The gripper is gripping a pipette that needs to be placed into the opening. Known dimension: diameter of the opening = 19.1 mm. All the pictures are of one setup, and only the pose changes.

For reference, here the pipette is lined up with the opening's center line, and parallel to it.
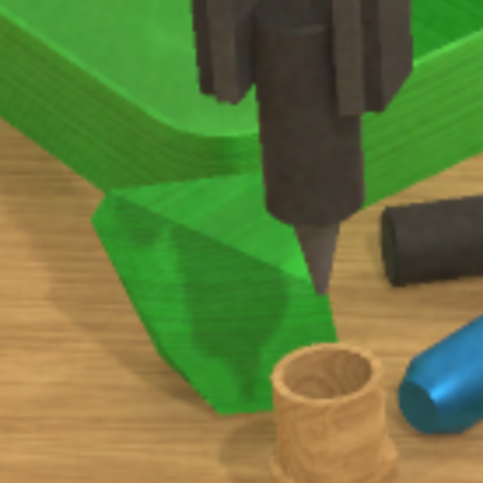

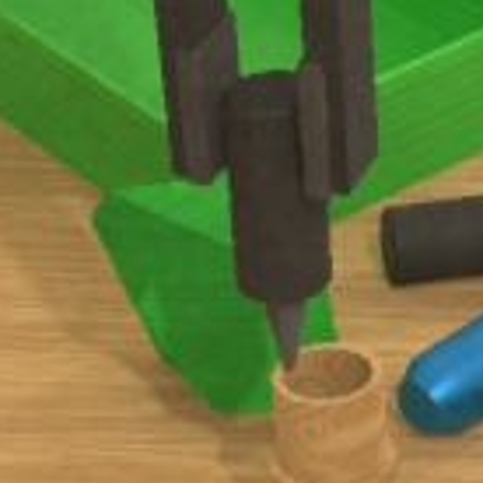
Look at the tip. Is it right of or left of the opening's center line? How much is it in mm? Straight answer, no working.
Left, 7.8 mm

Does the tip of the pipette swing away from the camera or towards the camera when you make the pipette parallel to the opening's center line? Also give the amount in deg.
Away, 2.1°

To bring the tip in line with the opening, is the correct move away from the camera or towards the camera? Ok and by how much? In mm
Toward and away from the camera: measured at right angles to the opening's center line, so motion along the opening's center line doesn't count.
Towards, 3.2 mm

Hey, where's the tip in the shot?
(289, 367)

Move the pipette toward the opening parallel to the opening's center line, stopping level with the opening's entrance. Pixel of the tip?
(289, 368)

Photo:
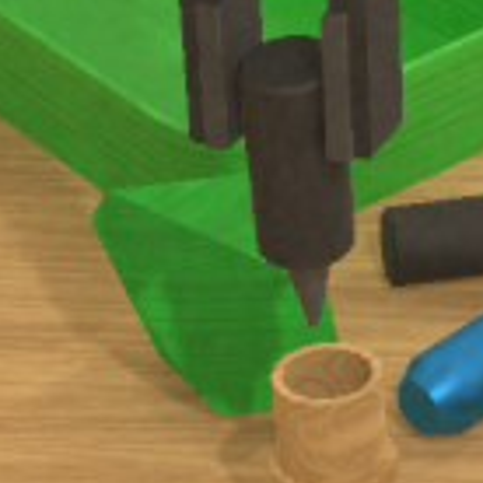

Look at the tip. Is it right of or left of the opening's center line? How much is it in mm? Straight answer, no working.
Left, 2.0 mm

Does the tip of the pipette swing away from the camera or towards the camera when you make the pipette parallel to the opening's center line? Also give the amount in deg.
Towards, 5.5°

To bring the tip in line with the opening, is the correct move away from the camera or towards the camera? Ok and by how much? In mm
Towards, 1.5 mm

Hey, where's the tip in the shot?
(314, 324)

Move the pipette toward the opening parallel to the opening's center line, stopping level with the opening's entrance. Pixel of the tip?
(317, 370)

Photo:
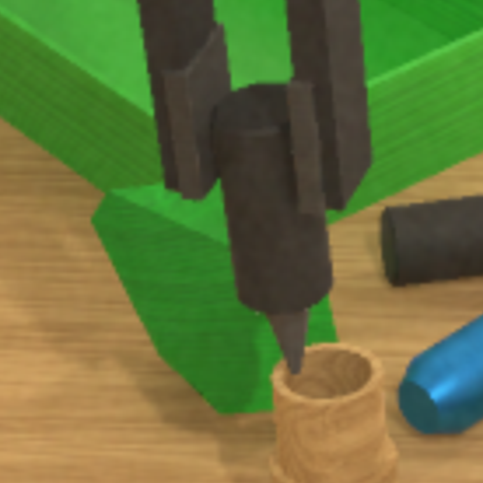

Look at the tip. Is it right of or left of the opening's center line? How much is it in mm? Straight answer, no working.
Left, 6.5 mm

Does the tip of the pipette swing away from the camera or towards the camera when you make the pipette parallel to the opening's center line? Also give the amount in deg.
Towards, 1.8°

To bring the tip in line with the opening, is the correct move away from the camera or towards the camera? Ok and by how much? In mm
Towards, 0.2 mm

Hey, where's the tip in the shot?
(295, 371)

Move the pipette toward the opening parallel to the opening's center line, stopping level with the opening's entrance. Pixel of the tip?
(296, 375)
